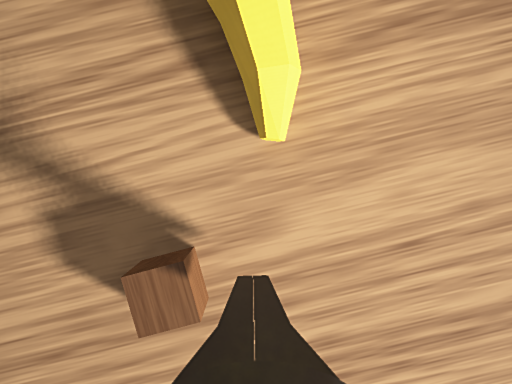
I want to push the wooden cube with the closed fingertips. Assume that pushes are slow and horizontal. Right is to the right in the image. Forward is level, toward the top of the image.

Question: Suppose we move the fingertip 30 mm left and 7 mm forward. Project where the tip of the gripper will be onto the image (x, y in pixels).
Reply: [184, 264]

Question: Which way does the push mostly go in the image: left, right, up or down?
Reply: left

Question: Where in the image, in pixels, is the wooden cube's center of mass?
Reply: [168, 288]

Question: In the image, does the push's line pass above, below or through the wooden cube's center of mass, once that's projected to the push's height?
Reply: Above it

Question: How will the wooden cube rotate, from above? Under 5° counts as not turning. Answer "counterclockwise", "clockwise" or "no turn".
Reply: counterclockwise
